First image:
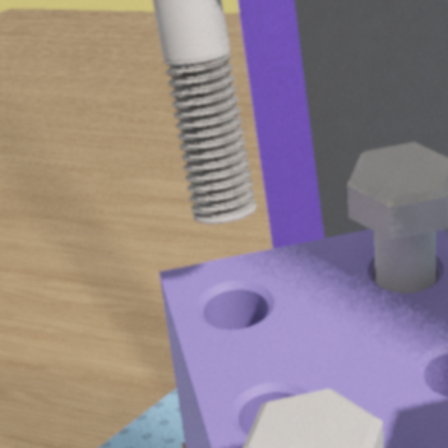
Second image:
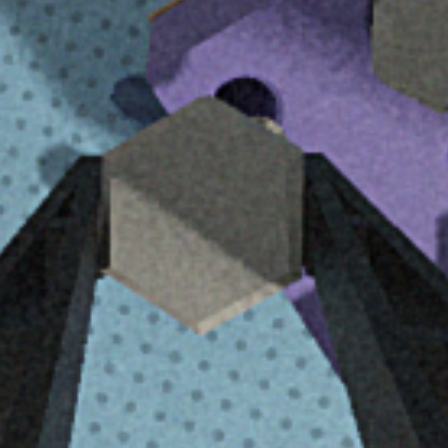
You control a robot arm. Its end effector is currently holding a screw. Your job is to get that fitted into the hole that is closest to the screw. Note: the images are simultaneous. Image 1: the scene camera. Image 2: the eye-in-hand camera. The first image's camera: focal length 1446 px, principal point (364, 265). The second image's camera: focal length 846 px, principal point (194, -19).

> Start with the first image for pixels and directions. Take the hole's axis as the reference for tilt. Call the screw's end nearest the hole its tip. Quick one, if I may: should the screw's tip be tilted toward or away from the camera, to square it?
Away

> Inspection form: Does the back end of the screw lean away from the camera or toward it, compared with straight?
The back end leans 19° away from the camera.

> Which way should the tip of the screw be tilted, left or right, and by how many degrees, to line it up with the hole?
Left, 3 degrees

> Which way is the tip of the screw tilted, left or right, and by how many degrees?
Right, 3 degrees

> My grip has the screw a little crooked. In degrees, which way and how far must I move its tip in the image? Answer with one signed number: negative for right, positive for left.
3°
